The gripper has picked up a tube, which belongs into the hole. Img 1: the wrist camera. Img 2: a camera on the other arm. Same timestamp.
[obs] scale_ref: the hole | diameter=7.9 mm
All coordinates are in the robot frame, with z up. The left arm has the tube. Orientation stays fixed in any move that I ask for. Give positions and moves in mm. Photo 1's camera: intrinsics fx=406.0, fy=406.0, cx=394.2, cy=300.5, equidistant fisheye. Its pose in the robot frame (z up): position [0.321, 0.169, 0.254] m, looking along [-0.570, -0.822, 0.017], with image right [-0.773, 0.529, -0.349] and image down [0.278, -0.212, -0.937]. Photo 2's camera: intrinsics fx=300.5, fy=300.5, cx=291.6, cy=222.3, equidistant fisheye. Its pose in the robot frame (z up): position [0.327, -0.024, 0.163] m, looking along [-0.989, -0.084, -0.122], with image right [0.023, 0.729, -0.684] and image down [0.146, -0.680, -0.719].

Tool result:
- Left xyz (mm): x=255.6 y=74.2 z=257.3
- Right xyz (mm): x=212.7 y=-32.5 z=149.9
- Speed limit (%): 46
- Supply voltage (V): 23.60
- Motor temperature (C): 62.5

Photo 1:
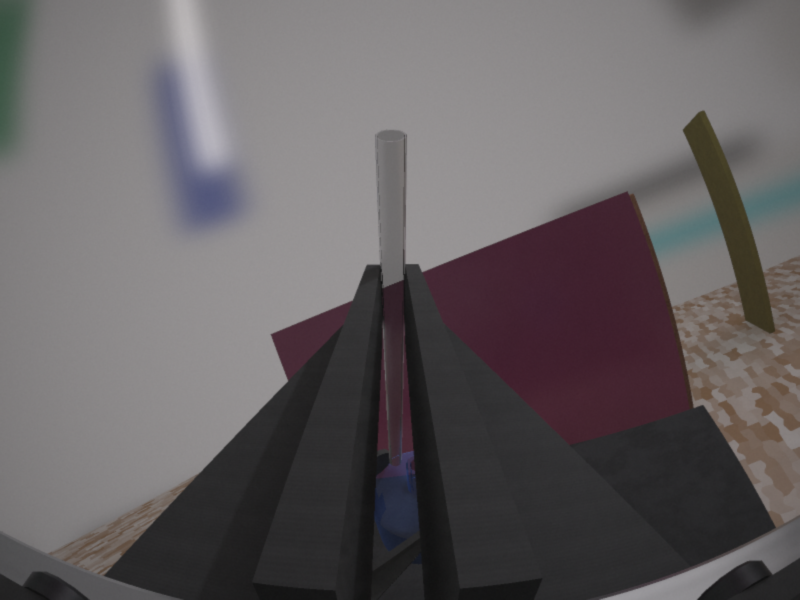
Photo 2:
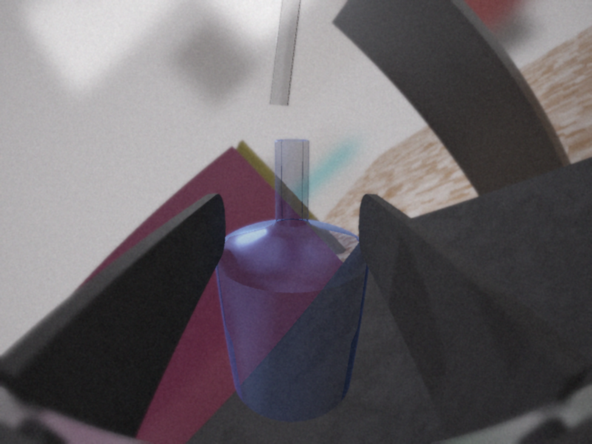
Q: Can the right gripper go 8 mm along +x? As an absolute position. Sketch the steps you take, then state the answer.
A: Now at x=212.7 y=-32.5 z=149.9
Move by x=8.0 y=0.0 z=0.0
x: 212.7 + 8.0 = 220.7
y: -32.5 + 0.0 = -32.5
z: 149.9 + 0.0 = 149.9
So: x=220.7 y=-32.5 z=149.9
